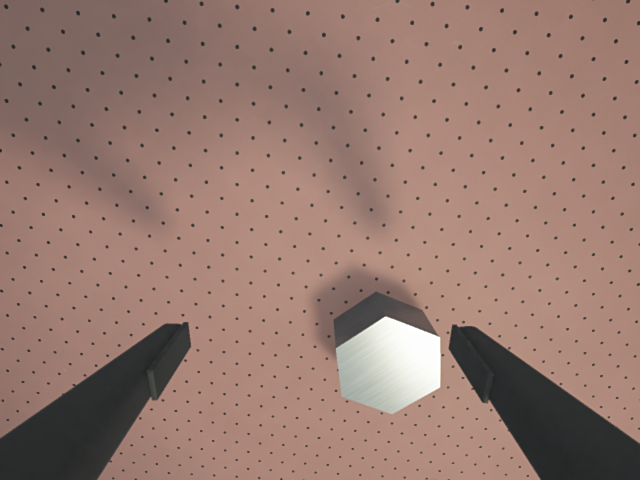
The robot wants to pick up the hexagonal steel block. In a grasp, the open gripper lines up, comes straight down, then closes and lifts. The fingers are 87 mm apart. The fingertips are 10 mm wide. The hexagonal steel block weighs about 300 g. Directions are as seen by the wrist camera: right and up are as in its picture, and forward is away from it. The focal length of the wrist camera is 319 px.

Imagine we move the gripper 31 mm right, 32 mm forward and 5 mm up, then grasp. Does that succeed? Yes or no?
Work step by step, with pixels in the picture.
Open fingertips: (291, 301) and (491, 303)
Their height above the table: 14 mm
Way in: clear.
The fingers overlap it by 9 mm from their tips.
They only catch its edge, so the first finger pushes it aside.
Answer: No

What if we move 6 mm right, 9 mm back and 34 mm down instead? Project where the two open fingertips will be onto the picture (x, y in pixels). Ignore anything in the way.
(197, 455) and (481, 457)

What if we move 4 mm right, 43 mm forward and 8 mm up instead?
(235, 290) and (419, 291)
